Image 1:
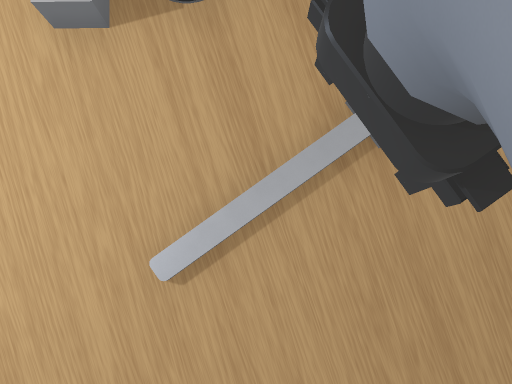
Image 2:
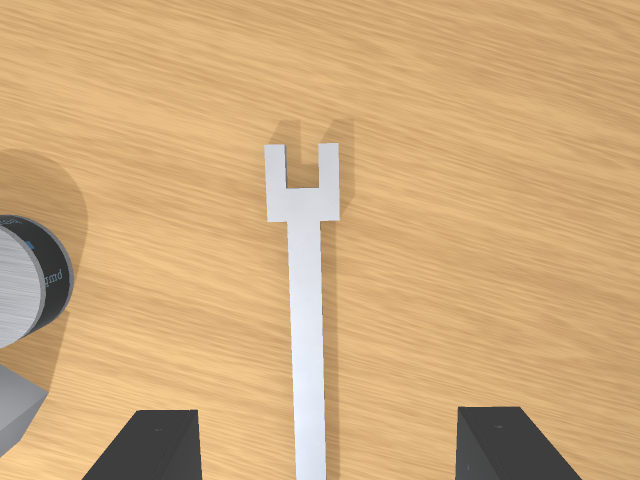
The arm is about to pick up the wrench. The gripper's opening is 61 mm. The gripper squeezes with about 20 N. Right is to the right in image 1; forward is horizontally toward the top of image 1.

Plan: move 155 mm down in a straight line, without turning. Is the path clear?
Yes
